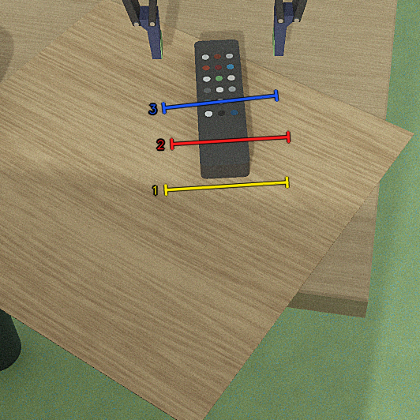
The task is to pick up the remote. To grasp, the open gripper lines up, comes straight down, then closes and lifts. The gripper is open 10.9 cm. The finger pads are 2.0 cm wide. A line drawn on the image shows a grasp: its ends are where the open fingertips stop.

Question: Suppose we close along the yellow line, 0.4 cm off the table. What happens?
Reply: The fingers miss it, and close on air.
